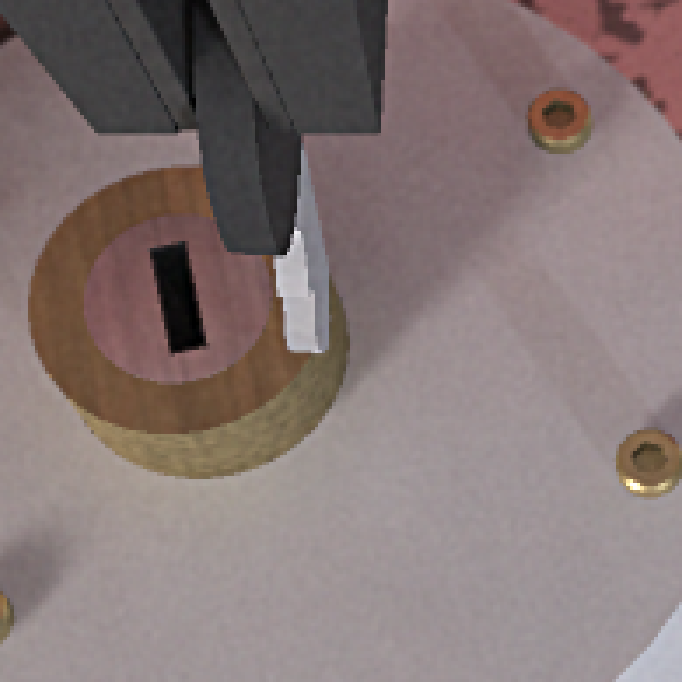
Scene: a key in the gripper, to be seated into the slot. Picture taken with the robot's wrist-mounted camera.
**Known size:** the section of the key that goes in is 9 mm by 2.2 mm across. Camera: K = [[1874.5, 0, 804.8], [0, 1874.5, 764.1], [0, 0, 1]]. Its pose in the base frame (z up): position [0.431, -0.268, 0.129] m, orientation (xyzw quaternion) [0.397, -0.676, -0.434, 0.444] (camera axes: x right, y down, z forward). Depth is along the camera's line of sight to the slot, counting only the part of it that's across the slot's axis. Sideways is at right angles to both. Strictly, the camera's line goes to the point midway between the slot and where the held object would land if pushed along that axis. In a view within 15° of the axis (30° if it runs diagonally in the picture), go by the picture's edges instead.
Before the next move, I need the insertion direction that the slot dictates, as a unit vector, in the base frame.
[-0.94, 0.34, 0.00]

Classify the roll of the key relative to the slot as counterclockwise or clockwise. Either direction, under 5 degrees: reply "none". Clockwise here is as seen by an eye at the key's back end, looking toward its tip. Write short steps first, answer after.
Across its tip, its midline runs from [299, 332] to [328, 334]
Matched to the slot, that would run from [300, 335] to [328, 331]
So it's rolled about 14° clockwise
So: clockwise

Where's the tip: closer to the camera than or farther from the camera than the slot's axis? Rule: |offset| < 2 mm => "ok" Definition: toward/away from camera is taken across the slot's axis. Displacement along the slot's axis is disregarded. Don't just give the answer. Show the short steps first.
Tip at [314, 333], slot at [178, 297]
Gap along the axis ≈ 1.2 mm
Pushed straight in, it lands at [317, 340]
Its miss has a component of 96.5 px closer to the camera
Scale that way ≈ 11.32 px/mm
Offset = 96.5 / 11.32 = 8.5 mm
So: closer

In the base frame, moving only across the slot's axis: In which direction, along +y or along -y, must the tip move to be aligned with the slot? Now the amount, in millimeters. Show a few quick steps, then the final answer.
Move right ≈ -8.2 mm, along [-0.33, -0.91, -0.24]
Move farther from the camera ≈ 8.5 mm, along [0.08, 0.22, -0.97]
y: -8.2 × -0.91 + 8.5 × 0.22 = 9.3 mm
So: 9.3 mm +y

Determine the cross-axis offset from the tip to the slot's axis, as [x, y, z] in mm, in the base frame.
[3.4, 9.4, -6.3]

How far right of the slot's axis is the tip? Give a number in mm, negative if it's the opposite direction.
8.2

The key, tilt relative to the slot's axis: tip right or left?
left
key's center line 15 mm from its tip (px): [290, 232]
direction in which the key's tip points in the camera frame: [-0.14, 0.27, 0.95]
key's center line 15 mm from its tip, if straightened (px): [269, 235]
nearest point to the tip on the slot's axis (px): [174, 290]
